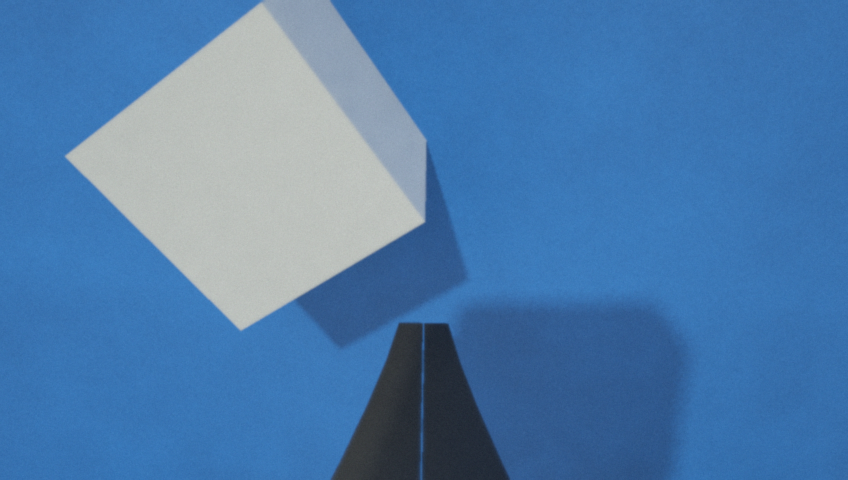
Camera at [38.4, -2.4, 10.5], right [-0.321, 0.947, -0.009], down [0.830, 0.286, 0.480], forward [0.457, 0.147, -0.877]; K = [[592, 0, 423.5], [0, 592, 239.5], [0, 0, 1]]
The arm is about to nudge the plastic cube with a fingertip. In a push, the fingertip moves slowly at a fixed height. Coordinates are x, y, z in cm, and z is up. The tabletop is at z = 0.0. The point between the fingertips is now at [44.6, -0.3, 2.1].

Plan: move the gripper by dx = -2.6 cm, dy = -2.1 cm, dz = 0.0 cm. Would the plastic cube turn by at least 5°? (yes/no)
yes
